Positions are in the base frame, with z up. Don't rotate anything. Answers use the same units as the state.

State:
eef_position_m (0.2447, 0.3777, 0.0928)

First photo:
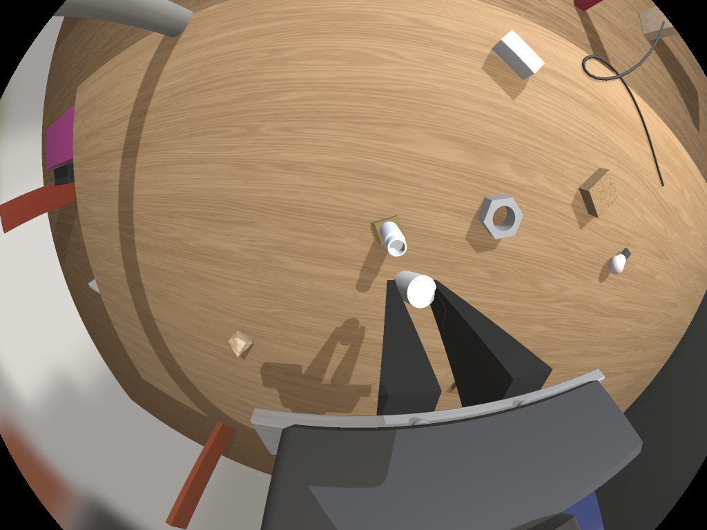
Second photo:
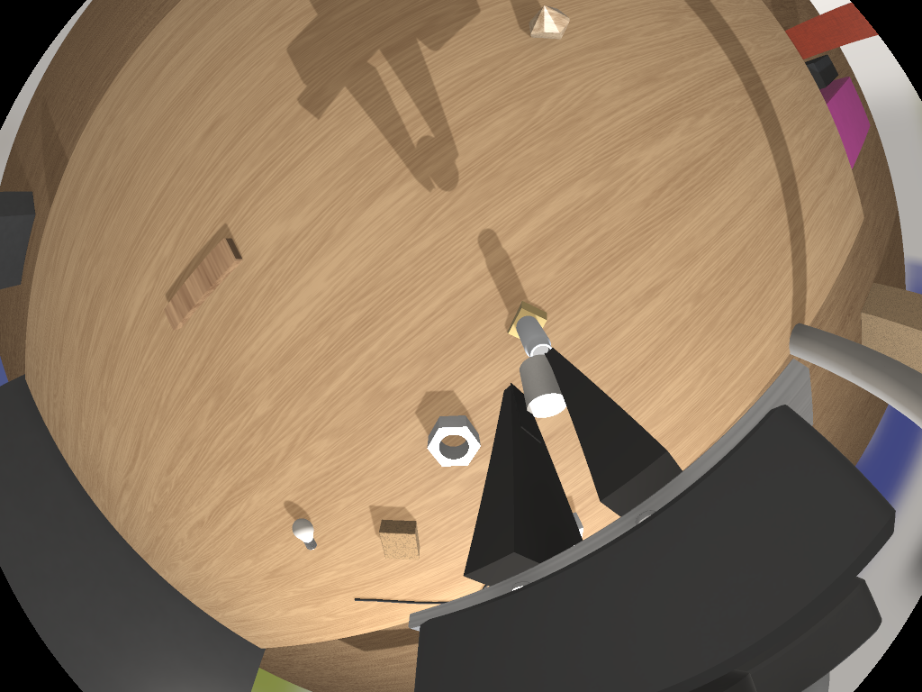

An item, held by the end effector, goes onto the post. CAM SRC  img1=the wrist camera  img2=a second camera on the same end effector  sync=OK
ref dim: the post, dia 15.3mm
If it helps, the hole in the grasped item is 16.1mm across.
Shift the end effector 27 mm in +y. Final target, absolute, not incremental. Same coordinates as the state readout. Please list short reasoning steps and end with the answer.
Now at (0.2447, 0.3777, 0.0928)
Move by (0.0000, 0.0270, 0.0000)
x: 0.2447 + 0.0000 = 0.2447
y: 0.3777 + 0.0270 = 0.4047
z: 0.0928 + 0.0000 = 0.0928
Final answer: (0.2447, 0.4047, 0.0928)
